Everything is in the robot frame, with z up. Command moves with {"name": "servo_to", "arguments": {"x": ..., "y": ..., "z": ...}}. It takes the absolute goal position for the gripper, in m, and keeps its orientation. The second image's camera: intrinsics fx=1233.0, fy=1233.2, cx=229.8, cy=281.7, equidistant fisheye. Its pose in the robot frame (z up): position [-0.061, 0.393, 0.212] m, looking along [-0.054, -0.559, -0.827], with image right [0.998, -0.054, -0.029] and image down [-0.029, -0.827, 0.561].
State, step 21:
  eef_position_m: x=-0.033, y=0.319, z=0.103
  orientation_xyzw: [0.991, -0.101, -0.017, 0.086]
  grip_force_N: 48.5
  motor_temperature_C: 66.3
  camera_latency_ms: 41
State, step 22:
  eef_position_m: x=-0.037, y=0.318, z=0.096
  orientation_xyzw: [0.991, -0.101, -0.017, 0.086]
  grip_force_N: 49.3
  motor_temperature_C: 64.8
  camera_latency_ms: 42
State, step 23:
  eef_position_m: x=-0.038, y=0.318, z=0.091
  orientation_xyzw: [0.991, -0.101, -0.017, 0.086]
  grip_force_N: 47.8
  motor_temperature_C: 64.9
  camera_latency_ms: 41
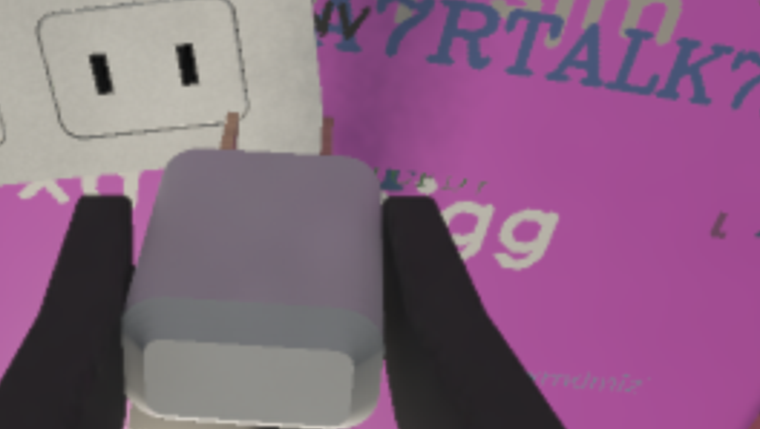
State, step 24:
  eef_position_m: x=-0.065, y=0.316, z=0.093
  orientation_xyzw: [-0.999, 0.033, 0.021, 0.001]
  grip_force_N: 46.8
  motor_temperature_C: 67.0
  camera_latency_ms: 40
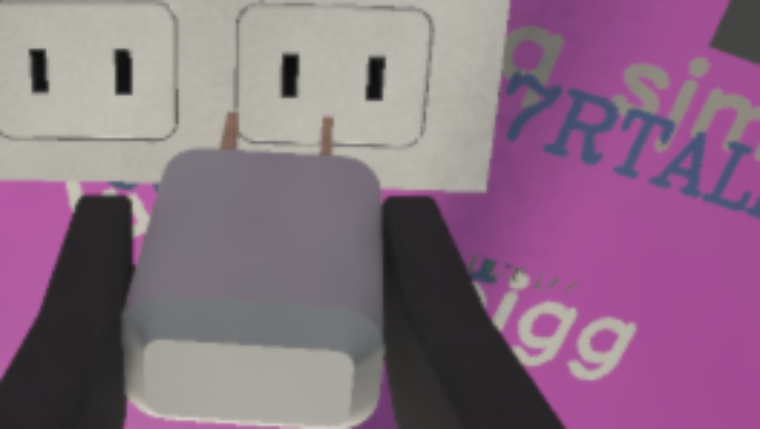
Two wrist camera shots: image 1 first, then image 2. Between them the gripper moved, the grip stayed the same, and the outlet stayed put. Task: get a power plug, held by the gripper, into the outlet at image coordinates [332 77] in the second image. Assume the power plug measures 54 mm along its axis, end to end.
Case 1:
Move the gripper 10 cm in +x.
{"name": "servo_to", "arguments": {"x": 0.035, "y": 0.316, "z": 0.093}}
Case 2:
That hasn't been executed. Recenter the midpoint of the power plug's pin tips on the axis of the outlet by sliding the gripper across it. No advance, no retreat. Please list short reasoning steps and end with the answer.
Now at x=-0.065, y=0.316, z=0.093
Move by x=0.008, y=0.000, z=0.000
x: -0.065 + 0.008 = -0.057
y: 0.316 + 0.000 = 0.316
z: 0.093 + 0.000 = 0.093
So: {"name": "servo_to", "arguments": {"x": -0.057, "y": 0.316, "z": 0.093}}
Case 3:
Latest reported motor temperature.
67.0 C
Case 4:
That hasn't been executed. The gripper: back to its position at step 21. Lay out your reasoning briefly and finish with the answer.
Now at x=-0.065, y=0.316, z=0.093
Move by x=0.032, y=0.003, z=0.010
x: -0.065 + 0.032 = -0.033
y: 0.316 + 0.003 = 0.319
z: 0.093 + 0.010 = 0.103
So: {"name": "servo_to", "arguments": {"x": -0.033, "y": 0.319, "z": 0.103}}
